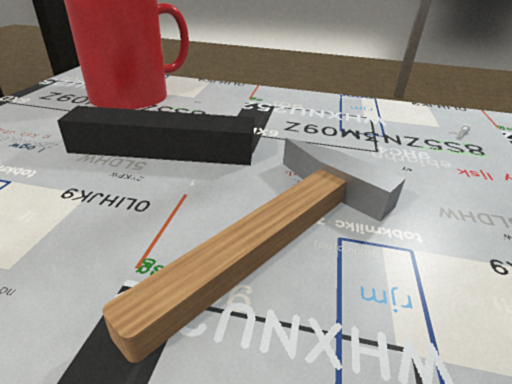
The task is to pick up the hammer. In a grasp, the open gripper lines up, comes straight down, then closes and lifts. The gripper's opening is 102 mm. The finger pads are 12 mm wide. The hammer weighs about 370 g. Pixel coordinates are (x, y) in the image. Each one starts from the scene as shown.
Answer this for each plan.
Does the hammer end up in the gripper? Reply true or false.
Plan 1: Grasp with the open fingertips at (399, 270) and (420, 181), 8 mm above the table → false
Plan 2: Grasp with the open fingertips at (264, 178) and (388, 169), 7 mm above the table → true
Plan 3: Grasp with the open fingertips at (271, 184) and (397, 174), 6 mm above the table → true
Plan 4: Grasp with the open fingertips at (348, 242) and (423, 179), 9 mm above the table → true
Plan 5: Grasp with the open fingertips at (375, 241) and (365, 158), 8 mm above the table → true
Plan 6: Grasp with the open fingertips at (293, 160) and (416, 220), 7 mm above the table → false
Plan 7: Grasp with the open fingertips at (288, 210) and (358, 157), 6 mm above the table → false
